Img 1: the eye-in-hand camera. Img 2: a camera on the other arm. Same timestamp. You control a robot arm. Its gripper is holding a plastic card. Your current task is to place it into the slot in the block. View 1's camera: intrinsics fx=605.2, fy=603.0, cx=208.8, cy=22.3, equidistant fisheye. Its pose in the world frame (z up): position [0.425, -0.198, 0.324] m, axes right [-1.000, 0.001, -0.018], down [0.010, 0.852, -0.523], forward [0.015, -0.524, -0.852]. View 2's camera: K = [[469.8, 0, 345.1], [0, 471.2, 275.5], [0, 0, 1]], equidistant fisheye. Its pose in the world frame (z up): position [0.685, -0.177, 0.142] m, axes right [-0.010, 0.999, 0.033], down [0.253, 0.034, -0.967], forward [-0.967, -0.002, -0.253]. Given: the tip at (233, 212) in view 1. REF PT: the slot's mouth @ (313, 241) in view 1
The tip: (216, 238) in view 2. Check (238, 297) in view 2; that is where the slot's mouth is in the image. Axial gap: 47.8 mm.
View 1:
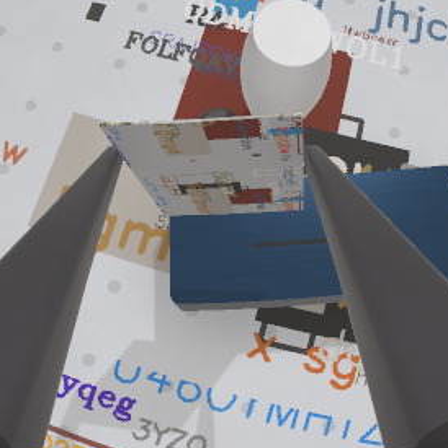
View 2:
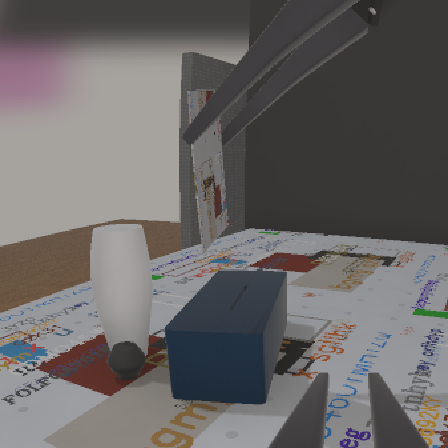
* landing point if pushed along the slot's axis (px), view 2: (219, 315)
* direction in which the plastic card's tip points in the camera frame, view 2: [0.02, 0.93, 0.37]
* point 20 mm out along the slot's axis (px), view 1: (320, 232)
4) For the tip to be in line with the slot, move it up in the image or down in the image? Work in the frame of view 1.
down
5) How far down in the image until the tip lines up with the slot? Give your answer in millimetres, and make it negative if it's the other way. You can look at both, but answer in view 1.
3.5
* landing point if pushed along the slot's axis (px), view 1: (231, 236)
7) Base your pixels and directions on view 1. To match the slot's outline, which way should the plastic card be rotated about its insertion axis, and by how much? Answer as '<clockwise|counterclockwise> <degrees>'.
counterclockwise 1.8
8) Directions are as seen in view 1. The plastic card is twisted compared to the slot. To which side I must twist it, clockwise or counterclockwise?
Counterclockwise
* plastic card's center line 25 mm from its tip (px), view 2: (212, 196)
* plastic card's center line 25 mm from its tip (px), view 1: (226, 192)
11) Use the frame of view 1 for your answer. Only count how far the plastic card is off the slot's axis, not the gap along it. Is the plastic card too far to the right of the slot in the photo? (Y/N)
N
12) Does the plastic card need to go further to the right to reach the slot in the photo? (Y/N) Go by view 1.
Y
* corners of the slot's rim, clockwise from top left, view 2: (244, 285), (247, 286), (232, 310), (228, 309)
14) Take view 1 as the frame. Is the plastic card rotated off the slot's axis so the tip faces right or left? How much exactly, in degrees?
7.2 deg right
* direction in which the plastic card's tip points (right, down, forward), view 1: [0.14, 0.56, 0.81]
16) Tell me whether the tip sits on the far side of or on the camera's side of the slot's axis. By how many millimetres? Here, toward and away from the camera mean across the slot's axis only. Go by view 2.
35.9 mm to the camera's side
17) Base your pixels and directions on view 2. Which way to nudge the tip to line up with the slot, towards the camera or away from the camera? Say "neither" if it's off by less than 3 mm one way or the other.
away
